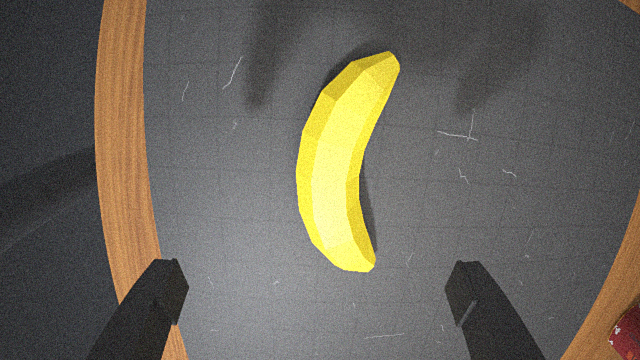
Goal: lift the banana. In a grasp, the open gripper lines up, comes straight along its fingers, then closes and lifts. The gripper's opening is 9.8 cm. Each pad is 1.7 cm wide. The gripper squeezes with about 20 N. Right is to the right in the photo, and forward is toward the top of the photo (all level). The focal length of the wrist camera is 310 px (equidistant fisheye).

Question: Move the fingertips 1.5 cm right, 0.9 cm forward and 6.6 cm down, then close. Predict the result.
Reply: It's held firmly, and lifts cleanly.

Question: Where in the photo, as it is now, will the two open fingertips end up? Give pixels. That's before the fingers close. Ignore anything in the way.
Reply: (253, 189) and (432, 190)

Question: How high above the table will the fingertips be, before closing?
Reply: 1.0 cm

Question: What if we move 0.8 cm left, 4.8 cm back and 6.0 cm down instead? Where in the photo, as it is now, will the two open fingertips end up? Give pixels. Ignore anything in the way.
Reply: (223, 280) and (385, 283)

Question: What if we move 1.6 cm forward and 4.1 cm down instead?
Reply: (210, 193) and (423, 195)

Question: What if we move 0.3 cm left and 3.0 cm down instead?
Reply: (200, 235) and (419, 237)

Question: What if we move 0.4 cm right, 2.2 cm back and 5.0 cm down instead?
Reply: (233, 253) and (416, 254)

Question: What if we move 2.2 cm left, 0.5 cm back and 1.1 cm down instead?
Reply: (150, 263) and (385, 272)

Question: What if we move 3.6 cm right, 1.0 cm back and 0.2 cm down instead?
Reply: (281, 297) and (515, 282)

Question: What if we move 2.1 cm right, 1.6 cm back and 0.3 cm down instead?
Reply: (244, 304) and (484, 295)
